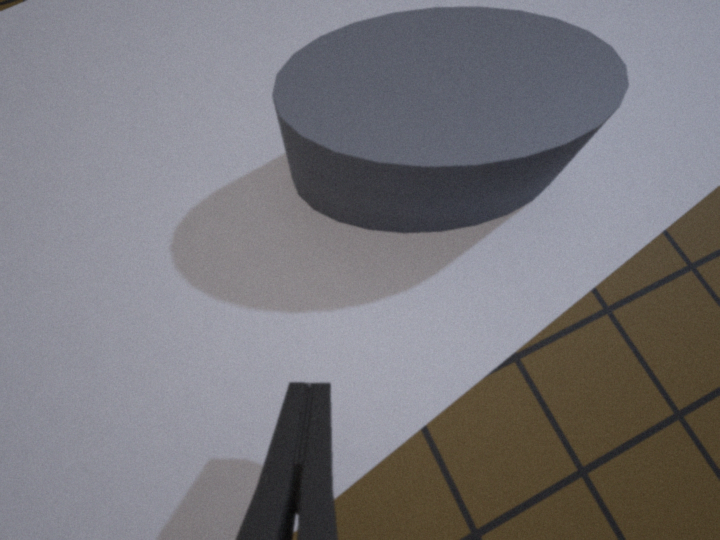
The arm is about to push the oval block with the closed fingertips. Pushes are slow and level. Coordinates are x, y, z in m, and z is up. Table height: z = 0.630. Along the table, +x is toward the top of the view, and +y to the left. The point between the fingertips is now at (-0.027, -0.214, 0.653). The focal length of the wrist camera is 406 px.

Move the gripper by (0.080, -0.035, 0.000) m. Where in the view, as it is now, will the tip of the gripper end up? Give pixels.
(425, 153)

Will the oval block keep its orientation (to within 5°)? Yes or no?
Yes

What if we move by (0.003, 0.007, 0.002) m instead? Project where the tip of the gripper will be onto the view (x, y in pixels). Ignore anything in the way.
(283, 392)

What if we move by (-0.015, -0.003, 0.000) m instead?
(318, 467)

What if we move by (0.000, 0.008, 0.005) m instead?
(276, 406)

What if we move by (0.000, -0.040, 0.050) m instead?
(539, 404)
